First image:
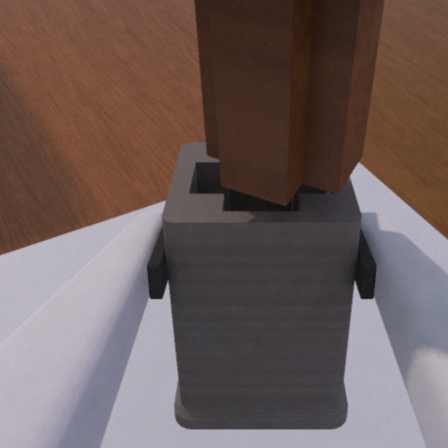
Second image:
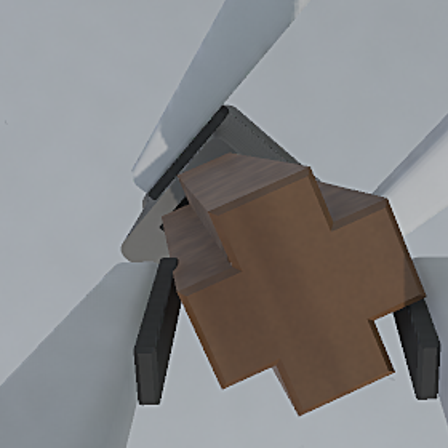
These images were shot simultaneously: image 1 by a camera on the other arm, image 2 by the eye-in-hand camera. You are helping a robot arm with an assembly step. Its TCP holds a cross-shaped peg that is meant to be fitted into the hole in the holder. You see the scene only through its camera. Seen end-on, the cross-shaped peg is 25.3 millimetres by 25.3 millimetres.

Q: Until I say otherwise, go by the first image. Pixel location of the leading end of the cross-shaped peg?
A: [284, 159]

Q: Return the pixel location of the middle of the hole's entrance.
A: [261, 177]

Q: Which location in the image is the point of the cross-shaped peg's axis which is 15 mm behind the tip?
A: [286, 84]

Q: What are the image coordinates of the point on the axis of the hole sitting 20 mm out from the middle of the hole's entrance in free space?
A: [261, 76]

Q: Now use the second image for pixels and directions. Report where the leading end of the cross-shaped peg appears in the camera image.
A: [226, 218]

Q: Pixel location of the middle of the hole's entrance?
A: [225, 243]

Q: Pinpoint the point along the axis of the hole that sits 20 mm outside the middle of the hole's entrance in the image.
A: [220, 267]

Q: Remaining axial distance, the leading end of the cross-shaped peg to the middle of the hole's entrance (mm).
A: 7 mm

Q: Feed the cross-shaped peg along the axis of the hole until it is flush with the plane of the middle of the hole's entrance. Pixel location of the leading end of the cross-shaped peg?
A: [228, 211]

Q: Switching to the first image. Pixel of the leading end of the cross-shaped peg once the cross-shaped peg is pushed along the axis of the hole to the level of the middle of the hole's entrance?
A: [283, 191]

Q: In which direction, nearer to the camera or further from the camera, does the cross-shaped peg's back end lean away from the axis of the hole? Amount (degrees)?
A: 11° nearer

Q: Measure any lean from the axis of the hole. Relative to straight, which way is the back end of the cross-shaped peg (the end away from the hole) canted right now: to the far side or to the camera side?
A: Camera side

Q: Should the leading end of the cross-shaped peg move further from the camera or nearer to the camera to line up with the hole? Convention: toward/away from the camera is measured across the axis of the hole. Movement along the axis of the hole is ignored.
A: Further

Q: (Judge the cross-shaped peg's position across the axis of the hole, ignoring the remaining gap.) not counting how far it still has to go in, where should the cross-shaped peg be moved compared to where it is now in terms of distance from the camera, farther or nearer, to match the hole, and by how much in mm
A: farther, 6 mm

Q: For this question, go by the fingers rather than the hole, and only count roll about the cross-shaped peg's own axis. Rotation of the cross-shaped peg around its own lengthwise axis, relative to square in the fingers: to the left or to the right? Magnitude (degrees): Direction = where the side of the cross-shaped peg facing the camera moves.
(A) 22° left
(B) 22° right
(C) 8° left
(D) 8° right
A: B

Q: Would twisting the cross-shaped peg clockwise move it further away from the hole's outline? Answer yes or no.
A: Yes

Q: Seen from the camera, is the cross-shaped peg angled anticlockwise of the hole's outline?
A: No

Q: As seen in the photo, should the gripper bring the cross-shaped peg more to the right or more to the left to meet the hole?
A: It should bring it more to the left.

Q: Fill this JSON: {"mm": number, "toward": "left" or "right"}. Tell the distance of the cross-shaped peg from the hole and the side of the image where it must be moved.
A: {"mm": 4, "toward": "left"}

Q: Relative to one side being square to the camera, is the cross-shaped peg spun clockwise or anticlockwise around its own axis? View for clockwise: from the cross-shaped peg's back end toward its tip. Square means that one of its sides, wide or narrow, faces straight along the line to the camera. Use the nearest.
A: Clockwise

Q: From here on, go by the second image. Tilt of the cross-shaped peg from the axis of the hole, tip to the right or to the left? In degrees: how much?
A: 8° left

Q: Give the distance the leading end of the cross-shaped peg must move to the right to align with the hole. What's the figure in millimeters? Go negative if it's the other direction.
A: -1

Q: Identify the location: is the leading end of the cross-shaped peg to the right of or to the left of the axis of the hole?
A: Right
